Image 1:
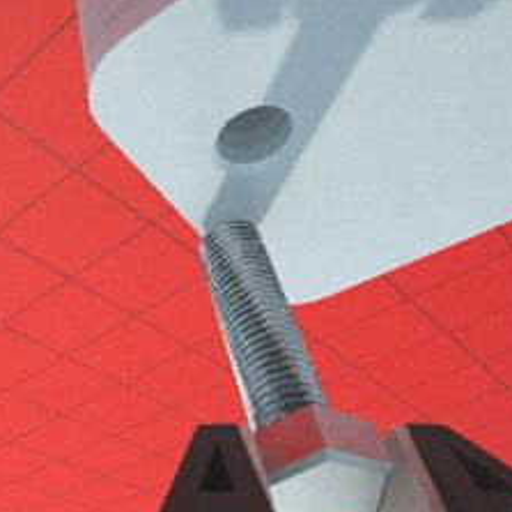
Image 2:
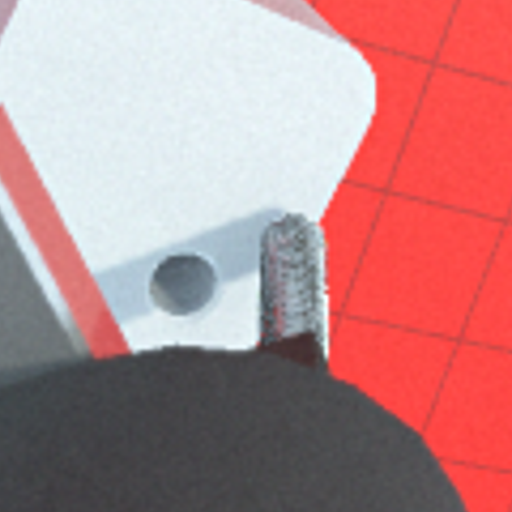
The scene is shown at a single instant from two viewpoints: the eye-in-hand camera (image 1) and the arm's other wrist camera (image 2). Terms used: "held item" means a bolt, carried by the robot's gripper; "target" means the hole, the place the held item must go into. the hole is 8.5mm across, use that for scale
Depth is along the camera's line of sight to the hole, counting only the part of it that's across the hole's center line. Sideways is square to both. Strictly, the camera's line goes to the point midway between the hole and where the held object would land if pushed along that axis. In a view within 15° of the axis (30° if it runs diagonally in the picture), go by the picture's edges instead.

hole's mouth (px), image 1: (255, 141)
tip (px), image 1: (229, 243)
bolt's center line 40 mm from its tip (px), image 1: (312, 483)
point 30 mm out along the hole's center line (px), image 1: (309, 369)
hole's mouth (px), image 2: (184, 287)
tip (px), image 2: (293, 239)
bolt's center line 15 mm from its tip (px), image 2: (293, 309)
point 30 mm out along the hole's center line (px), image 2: (236, 410)
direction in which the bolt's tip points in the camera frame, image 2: [0.00, -0.44, 0.90]
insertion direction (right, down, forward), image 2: [-0.25, -0.30, 0.92]
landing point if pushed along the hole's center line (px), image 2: (288, 231)
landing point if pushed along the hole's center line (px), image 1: (226, 229)
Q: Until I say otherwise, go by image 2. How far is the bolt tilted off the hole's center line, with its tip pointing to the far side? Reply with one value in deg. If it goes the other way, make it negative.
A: -1
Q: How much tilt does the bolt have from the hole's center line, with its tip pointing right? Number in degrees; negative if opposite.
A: 17
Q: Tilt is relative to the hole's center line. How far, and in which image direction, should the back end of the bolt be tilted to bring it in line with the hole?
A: 17° to the right
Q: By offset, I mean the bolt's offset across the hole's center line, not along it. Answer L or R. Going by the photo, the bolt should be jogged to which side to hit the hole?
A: L
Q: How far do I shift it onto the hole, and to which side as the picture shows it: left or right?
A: 15 mm to the left
